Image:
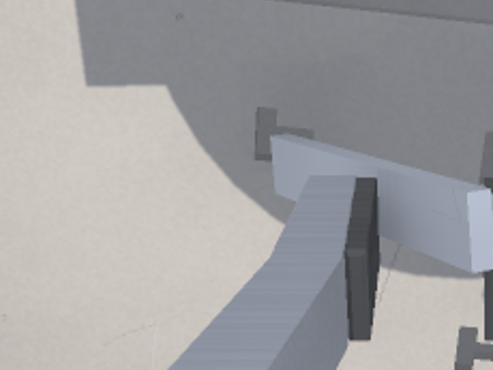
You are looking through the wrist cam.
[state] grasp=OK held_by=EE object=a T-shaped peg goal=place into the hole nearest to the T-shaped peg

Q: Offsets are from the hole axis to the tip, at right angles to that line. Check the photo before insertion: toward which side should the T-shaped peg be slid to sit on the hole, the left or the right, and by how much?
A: The left, 2.8 mm

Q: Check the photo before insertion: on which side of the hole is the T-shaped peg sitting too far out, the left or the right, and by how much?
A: The right, 2.8 mm

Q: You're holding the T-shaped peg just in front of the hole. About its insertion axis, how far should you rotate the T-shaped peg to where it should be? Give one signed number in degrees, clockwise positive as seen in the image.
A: +6.9°

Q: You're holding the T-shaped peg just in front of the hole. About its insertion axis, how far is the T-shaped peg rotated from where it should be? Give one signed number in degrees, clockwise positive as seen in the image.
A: -6.9°

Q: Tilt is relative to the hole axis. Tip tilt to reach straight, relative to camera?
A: 24.0° toward the camera.

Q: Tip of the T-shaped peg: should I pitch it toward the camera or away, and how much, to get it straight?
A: Toward, 24.0°

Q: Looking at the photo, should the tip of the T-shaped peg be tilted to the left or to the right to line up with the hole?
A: To the right.
